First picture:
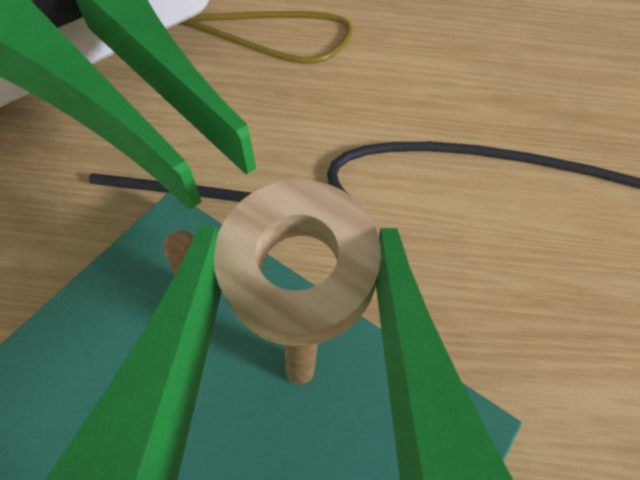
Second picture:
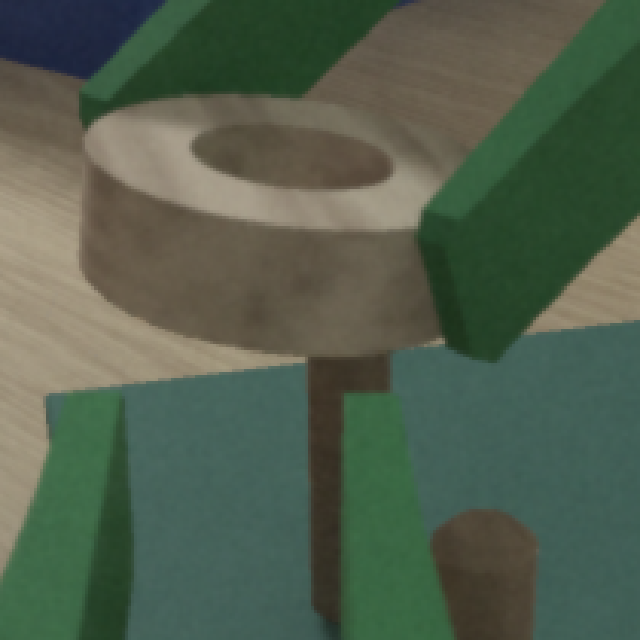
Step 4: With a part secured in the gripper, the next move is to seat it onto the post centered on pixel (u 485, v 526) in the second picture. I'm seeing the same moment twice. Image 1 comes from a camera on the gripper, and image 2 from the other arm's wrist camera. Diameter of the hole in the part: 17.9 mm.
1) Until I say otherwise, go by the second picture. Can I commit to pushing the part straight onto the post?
No. Swing the part's rear end 7.0° left and 2.4° to the near side, pivoting on its leading end. Shift the part 17 mm right and 29 mm to the near side. Then slide it straight on.

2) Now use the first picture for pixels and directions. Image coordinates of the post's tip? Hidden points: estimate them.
[178, 240]

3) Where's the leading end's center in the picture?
[300, 270]

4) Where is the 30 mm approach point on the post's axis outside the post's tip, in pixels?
[152, 165]

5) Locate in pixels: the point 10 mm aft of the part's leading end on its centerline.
[297, 252]

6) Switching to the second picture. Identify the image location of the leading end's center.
[280, 273]

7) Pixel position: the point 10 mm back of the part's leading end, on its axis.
[291, 166]

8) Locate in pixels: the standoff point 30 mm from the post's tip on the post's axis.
[500, 149]

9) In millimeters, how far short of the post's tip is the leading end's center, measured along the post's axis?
8 mm

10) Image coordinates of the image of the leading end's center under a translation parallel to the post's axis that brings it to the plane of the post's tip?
[282, 356]

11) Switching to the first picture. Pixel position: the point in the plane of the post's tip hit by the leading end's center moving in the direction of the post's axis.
[299, 286]
